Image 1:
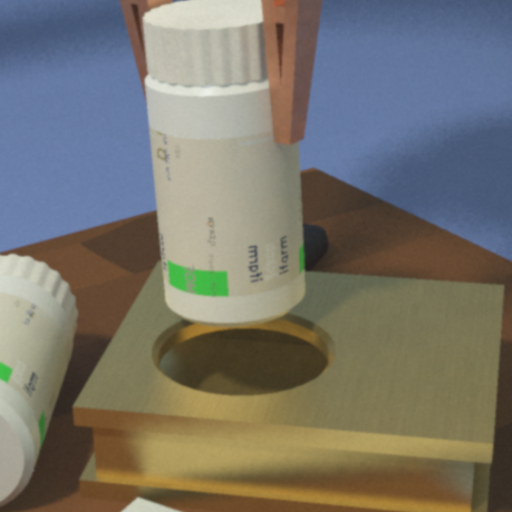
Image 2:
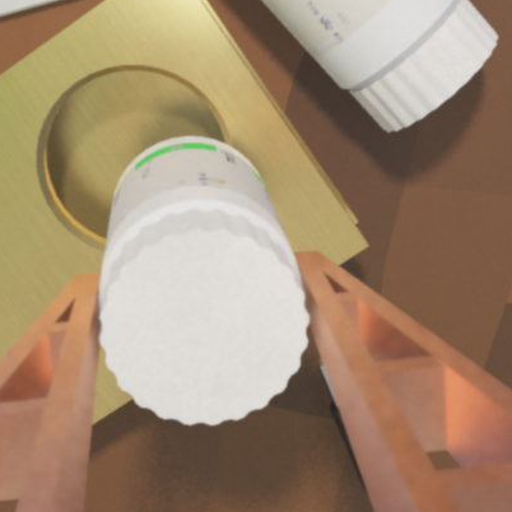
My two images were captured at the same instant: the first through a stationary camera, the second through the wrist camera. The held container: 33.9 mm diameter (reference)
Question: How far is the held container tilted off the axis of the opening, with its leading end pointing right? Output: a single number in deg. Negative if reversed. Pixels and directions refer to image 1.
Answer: 2.7
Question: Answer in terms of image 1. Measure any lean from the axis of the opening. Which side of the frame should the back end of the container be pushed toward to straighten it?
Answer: Right
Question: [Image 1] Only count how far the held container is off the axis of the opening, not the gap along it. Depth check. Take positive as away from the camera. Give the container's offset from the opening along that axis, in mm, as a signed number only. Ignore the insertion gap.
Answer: +15.4
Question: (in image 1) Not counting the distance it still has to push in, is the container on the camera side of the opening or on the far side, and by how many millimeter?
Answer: On the far side, 15.4 mm.
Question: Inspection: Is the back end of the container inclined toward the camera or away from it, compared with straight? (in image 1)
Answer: The back end is inclined 2.5° away from the camera.
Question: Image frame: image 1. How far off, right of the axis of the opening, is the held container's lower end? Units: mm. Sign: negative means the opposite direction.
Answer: -1.6
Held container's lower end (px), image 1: (235, 301)
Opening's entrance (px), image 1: (243, 349)
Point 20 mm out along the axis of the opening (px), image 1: (242, 272)
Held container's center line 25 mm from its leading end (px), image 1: (229, 203)
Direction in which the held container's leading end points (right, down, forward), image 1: [0.06, 0.89, 0.46]
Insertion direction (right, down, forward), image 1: [0.01, 0.87, 0.50]
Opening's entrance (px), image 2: (135, 163)
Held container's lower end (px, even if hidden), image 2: (190, 211)
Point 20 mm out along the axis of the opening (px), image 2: (126, 185)
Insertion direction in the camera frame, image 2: [-0.01, -0.26, 0.97]
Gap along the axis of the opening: 5.2 mm
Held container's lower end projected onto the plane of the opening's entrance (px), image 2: (191, 204)
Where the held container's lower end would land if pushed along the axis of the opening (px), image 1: (236, 319)
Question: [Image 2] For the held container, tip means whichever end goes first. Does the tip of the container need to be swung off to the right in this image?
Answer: Yes.
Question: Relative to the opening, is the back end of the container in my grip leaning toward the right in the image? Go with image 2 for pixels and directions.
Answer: Yes
